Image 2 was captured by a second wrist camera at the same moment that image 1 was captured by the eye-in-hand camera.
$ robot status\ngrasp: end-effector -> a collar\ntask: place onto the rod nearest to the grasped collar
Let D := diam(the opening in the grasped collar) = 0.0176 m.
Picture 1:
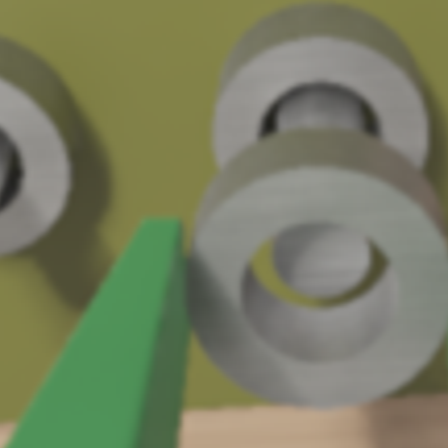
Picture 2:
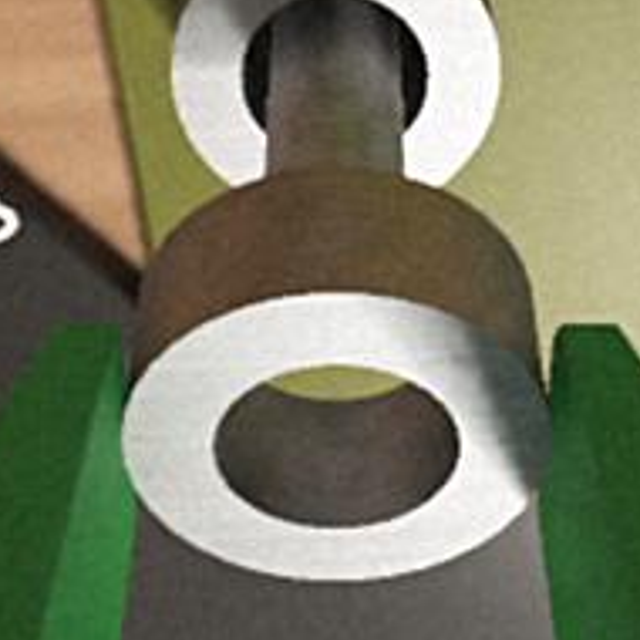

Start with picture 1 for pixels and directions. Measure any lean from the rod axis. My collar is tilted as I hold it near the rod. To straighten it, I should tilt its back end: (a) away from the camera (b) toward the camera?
a
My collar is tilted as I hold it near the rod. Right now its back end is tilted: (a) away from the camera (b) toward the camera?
b
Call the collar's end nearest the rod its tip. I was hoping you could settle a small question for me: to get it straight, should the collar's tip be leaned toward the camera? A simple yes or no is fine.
Yes
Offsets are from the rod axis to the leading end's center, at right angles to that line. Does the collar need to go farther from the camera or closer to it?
Farther from the camera, by 2.7 mm.
